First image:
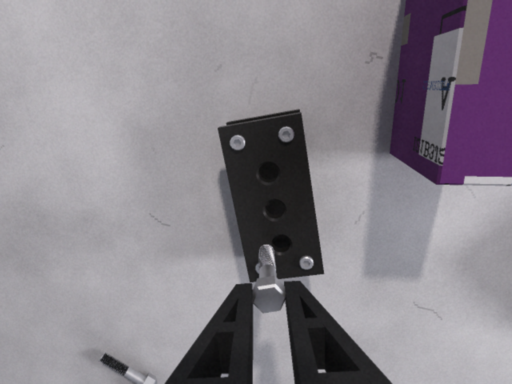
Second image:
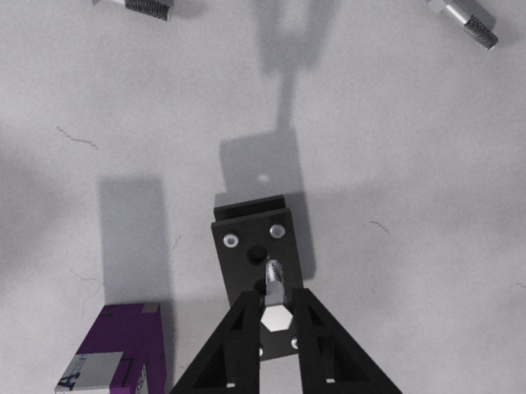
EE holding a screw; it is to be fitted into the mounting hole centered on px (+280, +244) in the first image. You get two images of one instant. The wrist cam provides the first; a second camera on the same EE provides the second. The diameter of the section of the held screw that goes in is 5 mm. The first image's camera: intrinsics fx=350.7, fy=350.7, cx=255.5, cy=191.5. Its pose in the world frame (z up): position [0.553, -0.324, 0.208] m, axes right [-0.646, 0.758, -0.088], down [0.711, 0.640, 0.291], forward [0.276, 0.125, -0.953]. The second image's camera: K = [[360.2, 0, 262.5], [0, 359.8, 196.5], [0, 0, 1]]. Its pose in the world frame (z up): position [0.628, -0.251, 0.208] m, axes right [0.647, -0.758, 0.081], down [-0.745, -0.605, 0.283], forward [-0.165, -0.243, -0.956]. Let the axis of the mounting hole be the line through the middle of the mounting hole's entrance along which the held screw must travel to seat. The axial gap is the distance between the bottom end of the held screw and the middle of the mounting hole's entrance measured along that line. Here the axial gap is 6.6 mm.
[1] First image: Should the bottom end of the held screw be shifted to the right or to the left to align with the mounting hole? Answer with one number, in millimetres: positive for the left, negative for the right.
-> -4.5
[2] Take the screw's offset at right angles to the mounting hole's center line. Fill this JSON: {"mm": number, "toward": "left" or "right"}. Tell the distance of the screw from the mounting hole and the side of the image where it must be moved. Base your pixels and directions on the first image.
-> {"mm": 4.5, "toward": "right"}
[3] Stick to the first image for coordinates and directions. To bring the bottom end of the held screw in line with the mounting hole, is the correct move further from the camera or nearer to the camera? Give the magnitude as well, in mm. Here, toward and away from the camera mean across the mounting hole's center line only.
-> 0.5 mm further
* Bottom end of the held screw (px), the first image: [266, 251]
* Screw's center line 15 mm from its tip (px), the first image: [267, 275]
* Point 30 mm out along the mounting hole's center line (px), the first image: [278, 295]
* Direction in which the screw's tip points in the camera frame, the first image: [0.00, -0.29, 0.96]
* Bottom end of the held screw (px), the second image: [273, 266]
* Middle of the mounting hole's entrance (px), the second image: [258, 255]
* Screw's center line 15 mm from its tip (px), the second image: [275, 291]
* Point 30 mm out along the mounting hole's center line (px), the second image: [266, 307]
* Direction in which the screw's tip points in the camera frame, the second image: [0.00, -0.29, 0.96]
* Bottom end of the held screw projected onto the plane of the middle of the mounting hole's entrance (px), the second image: [271, 256]
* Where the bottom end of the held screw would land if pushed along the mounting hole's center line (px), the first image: [267, 242]
